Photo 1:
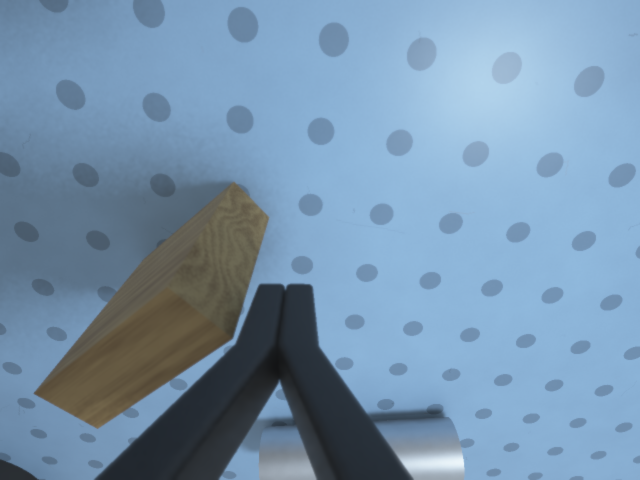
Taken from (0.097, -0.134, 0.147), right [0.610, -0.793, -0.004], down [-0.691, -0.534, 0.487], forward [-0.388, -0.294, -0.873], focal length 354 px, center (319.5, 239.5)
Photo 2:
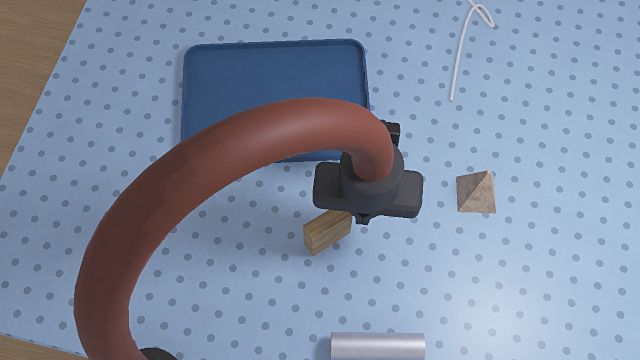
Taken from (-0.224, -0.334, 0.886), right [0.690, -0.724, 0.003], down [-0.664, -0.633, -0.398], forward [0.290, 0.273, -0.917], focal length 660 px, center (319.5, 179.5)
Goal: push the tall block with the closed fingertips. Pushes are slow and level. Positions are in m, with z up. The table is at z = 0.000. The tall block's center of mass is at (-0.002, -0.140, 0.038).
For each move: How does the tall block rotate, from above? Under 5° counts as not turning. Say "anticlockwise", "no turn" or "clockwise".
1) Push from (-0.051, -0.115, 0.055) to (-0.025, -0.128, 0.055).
no turn
